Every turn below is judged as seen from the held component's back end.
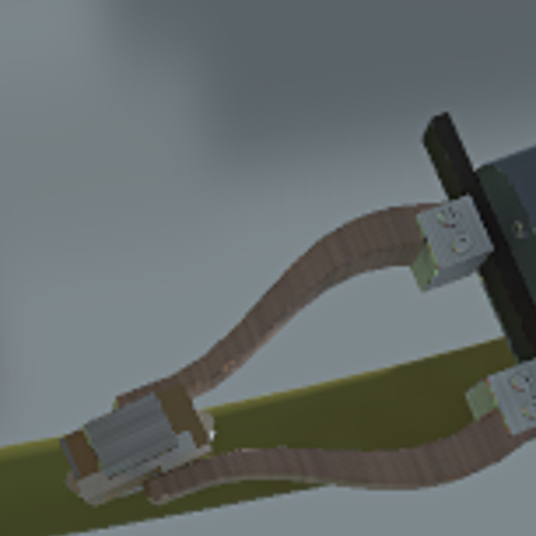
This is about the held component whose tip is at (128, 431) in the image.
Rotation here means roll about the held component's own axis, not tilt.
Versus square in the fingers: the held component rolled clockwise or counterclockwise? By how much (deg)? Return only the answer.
4° clockwise
